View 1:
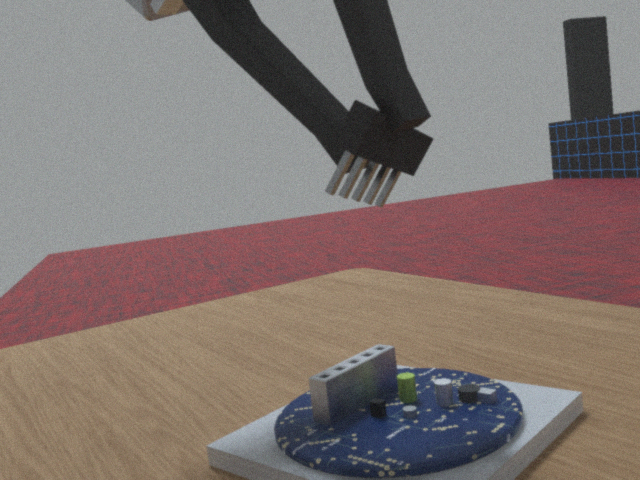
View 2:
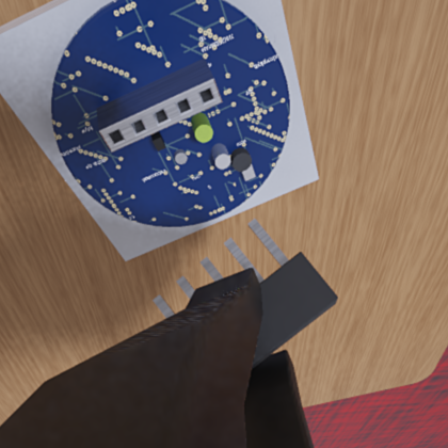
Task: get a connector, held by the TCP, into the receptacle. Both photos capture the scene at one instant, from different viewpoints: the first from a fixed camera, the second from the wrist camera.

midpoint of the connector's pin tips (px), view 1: (355, 200)
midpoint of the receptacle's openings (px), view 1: (353, 360)
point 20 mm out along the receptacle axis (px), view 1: (346, 307)
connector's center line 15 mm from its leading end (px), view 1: (375, 160)
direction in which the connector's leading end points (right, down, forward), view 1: [-0.45, 0.87, 0.20]
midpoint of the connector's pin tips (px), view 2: (204, 260)
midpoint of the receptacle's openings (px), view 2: (161, 117)
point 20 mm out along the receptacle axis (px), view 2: (170, 149)
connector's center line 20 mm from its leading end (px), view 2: (250, 319)
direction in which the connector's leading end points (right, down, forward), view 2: [-0.60, -0.79, 0.13]
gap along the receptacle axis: 58.3 mm
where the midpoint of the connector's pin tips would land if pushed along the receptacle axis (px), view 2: (172, 146)
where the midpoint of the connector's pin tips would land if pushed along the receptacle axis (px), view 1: (374, 365)
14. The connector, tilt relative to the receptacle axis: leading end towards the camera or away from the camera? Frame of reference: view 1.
away
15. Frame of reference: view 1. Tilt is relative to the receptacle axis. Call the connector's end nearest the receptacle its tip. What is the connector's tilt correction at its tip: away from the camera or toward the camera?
The tip needs 7° toward the camera.
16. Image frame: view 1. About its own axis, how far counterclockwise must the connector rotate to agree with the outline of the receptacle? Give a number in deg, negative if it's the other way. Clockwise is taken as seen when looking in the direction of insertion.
-4
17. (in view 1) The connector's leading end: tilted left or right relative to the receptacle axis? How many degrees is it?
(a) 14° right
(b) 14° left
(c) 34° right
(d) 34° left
d
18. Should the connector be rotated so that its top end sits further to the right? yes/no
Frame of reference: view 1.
no
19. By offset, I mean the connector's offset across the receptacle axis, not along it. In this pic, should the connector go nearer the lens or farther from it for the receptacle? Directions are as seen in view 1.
Farther
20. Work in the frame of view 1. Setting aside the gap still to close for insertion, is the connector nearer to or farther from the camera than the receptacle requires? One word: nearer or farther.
nearer
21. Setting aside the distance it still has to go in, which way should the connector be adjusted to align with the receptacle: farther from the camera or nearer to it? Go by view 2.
Nearer
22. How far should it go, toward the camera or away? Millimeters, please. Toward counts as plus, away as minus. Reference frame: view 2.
+10.4 mm
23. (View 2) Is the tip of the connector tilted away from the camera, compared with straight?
No
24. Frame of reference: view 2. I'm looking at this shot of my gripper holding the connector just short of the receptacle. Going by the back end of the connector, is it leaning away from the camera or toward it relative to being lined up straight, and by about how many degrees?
Away from the camera, 28°
